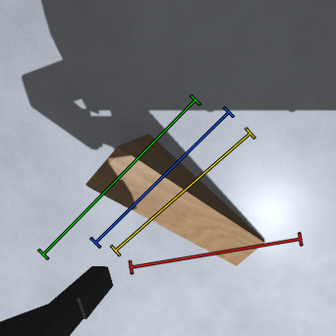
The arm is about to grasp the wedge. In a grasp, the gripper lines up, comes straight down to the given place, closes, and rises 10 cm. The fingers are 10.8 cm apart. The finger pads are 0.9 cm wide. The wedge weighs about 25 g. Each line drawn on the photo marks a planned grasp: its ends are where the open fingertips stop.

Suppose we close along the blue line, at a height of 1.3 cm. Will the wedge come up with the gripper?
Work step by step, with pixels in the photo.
Open fingertips: (95, 242) and (228, 112)
Way in: clear.
The fingers overlap it by 1.6 cm from their tips.
Width at the pads: 2.5 cm
Once gripped, the pads press on it head-on.
Weight: about 25 g
Center of mass: (174, 197), 1.2 cm horizontally from the middle of where it's gripped
The pads can hold that.
Answer: Yes
